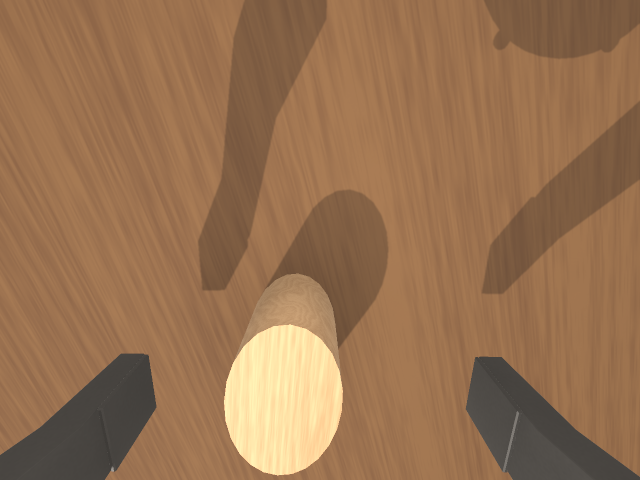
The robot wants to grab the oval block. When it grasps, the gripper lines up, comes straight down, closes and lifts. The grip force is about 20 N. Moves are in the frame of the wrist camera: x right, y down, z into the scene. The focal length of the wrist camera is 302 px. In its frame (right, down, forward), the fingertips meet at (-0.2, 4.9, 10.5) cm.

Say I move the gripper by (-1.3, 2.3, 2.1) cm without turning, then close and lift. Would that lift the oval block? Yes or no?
Yes

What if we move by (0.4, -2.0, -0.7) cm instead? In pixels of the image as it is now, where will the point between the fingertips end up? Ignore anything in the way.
(325, 330)
